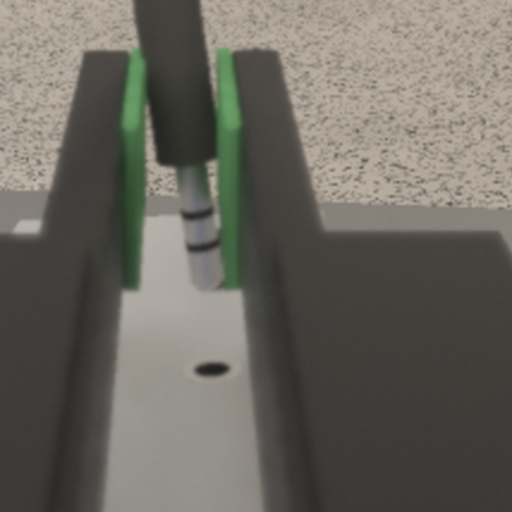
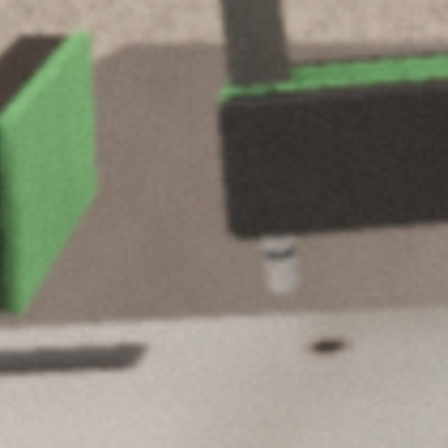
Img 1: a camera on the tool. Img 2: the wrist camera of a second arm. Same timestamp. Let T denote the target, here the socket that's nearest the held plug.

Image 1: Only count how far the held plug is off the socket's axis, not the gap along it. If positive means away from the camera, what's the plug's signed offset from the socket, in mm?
+4 mm
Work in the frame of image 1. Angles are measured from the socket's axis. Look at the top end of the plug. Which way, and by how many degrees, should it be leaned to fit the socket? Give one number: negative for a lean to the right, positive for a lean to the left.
-4°
